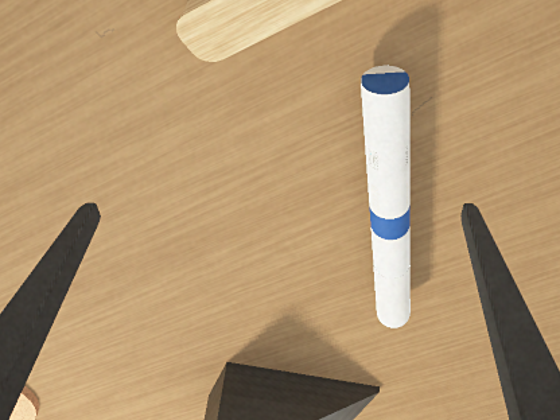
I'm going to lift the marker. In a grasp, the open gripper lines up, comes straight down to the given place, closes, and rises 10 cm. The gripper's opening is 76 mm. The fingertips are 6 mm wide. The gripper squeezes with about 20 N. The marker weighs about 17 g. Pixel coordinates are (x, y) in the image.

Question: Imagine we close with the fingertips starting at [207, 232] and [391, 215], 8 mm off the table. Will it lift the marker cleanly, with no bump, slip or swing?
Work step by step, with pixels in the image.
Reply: Way in: a finger hits the marker at [393, 229].
Answer: No
